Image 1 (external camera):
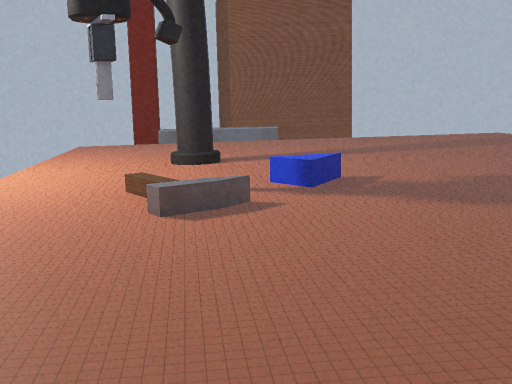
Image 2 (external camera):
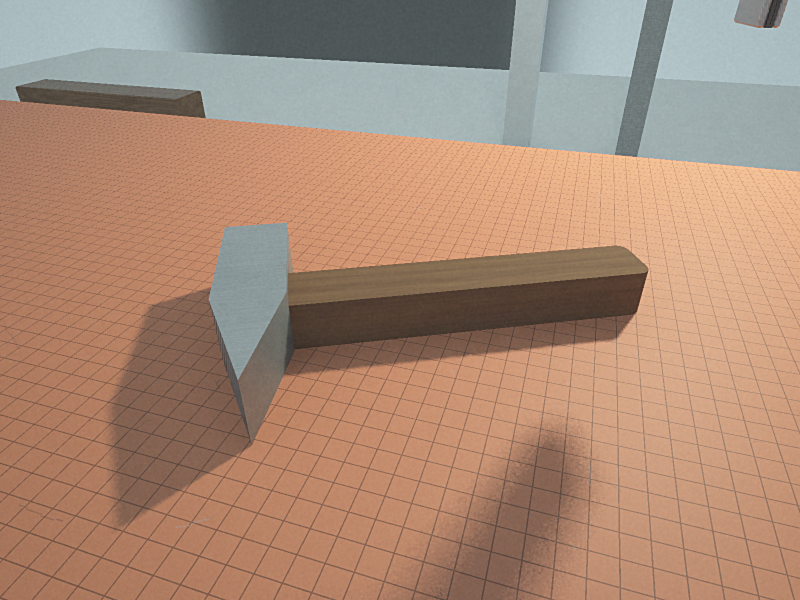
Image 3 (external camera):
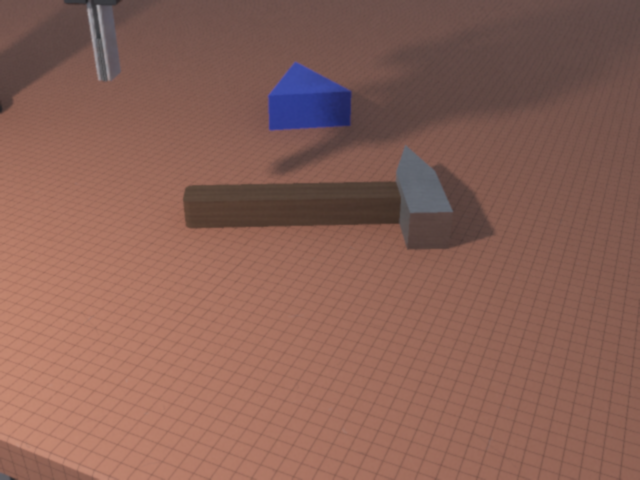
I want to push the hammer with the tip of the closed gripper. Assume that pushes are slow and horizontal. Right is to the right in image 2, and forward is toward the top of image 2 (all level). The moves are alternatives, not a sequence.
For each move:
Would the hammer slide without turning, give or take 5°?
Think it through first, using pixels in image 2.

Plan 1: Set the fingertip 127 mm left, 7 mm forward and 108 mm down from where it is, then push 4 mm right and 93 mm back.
Center of mass: [274, 300]
Path: [423, 260] to [442, 383]
Looking along the push, its line passes 67 mm left of the center of mass.
Pushing on the left turns it clockwise.
Answer: No

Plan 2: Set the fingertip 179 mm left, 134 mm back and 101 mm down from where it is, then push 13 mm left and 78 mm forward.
Center of mass: [274, 300]
Path: [264, 475] to [271, 320]
Looking along the push, its line passes 1 mm left of the center of mass.
The fingertip meets that side 74° from head-on, so it slides along it, and the force ends up left of the center of mass.
That turns it clockwise.
Answer: No

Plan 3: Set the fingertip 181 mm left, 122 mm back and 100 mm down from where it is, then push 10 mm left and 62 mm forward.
Center of mass: [274, 300]
Path: [264, 439] to [270, 322]
Looking along the push, its line passes 1 mm left of the center of mass.
The fingertip meets that side 74° from head-on, so it slides along it, and the force ends up left of the center of mass.
That turns it clockwise.
Answer: No

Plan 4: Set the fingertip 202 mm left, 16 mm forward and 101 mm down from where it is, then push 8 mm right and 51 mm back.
Center of mass: [274, 300]
Path: [278, 239] to [276, 291]
Looking along the push, its line passes 1 mm left of the center of mass.
That leaves almost no lever to turn it.
Answer: Yes

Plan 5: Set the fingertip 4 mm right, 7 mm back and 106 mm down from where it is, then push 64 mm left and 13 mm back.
Center of mass: [274, 300]
Path: [695, 269] to [569, 283]
Looking along the push, its line passes 2 mm left of the center of mass.
That leaves almost no lever to turn it.
Answer: Yes

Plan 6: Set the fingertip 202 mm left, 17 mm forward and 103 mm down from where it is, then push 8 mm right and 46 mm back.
Center of mass: [274, 300]
Path: [279, 242] to [278, 289]
Looking along the push, its line passes 1 mm left of the center of mass.
That leaves almost no lever to turn it.
Answer: Yes

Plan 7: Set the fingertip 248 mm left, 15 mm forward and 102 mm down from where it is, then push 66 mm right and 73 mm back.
Center of mass: [274, 300]
Path: [188, 241] to [293, 323]
Looking along the push, its line passes 1 mm right of the center of mass.
The fingertip meets that side 57° from head-on, so it slides along it, and the force ends up left of the center of mass.
That turns it clockwise.
Answer: No

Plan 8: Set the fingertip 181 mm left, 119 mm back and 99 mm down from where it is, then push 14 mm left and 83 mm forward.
Center of mass: [274, 300]
Path: [267, 431] to [273, 289]
The line of the push goes through the center of mass.
That leaves almost no lever to turn it.
Answer: Yes
